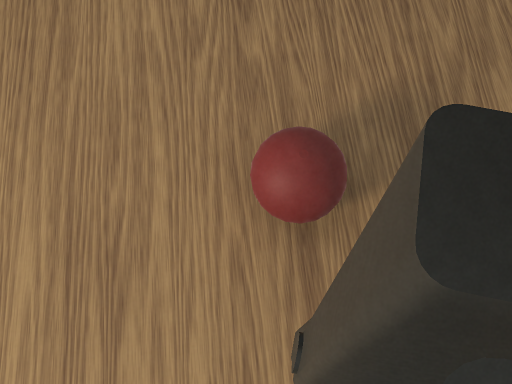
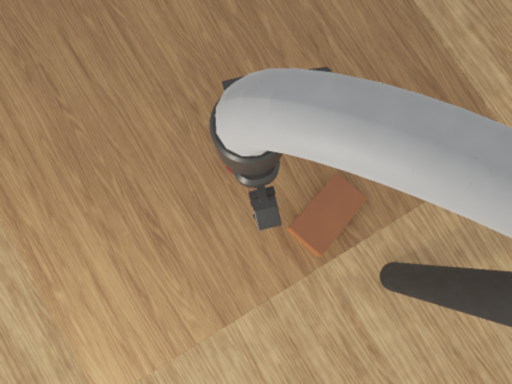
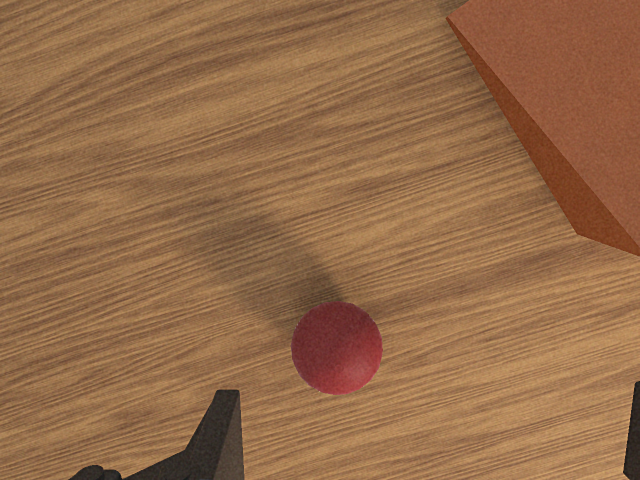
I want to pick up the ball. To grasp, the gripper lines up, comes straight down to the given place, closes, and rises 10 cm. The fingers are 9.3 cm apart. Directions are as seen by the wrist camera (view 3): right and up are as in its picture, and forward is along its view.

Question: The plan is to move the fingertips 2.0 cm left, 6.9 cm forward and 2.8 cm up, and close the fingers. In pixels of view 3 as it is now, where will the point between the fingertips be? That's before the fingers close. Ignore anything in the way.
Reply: (340, 288)

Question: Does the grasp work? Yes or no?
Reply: No

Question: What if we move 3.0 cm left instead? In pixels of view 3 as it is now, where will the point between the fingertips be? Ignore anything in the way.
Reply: (310, 432)

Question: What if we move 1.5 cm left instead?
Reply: (372, 432)
